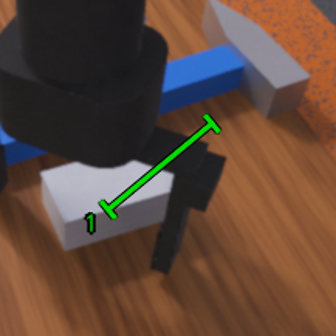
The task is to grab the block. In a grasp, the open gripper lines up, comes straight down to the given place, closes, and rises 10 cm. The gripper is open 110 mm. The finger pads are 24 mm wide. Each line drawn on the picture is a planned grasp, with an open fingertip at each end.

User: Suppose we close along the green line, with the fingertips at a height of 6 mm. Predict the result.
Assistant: A finger hits the block on the way in.
